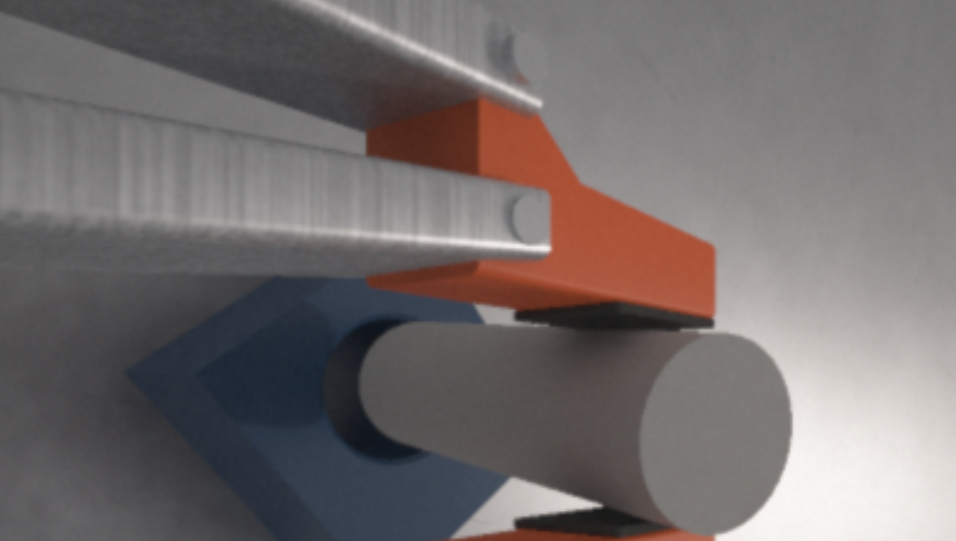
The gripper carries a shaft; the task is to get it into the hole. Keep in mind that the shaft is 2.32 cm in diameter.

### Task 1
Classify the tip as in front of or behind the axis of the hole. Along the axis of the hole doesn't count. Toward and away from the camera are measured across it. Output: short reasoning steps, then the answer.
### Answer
Tip at (423, 383), hole at (396, 389)
Gap along the axis ≈ 11.8 mm
Pushed straight in, it lands at (390, 382)
Its miss has a component of 6.1 px toward the viewer
Scale that way ≈ 4.79 px/mm
Offset = 6.1 / 4.79 = 1.3 mm
=> In front
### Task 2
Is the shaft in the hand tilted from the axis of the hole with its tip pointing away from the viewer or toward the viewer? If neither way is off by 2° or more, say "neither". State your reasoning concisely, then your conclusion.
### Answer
If it were straight, the shaft would be seen about 31° from end-on
It's seen about 23° from end-on
Its rear end leans 31 - 23 = 8° toward the viewer, so its tip points away from the viewer
=> Away
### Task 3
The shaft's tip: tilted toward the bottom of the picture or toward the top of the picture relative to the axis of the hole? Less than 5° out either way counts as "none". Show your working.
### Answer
Tip at (423, 383)
50 mm back along its center line: (563, 408)
If it were straight, that would be at (604, 391)
The difference has a component of 18.5 px toward the bottom of the picture
At about 6.79 px/mm, that's 18.5 / 6.79 = 2.7 mm
Its rear end leans asin(2.7 / 50) = 3° that way, so its tip points toward the top of the picture
=> none
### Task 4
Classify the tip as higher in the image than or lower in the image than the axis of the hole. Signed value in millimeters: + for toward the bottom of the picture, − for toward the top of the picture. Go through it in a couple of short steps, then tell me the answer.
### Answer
Tip at (423, 383), hole at (396, 389)
Gap along the axis ≈ 11.8 mm
Pushed straight in, it lands at (390, 382)
Its miss has a component of 6.9 px toward the top of the picture
Scale that way ≈ 5.07 px/mm
Offset = 6.9 / 5.07 = 1.4 mm
=> -1.4
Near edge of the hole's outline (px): (324, 386)
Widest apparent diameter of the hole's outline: 142 px
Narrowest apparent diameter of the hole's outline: 133 px
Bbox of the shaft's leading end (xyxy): [359, 321, 481, 445]
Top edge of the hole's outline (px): (399, 318)
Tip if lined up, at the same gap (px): (429, 391)
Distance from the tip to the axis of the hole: 1.9 mm
